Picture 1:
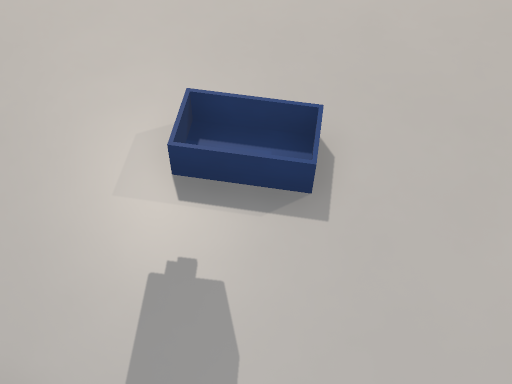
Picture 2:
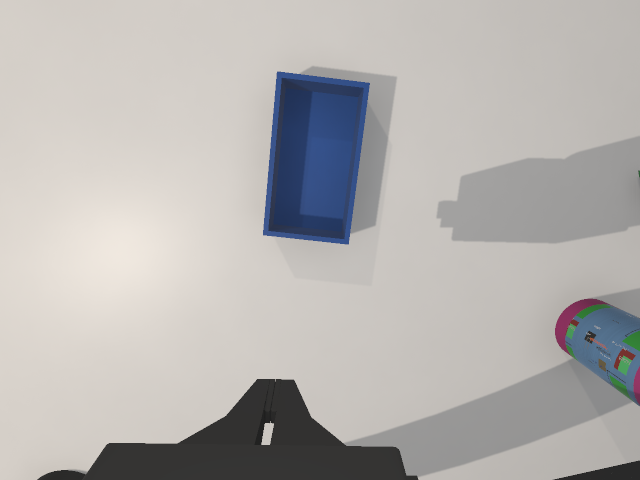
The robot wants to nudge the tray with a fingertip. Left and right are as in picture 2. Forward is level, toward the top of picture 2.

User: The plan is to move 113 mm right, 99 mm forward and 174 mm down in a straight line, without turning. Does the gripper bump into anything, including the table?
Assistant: No.
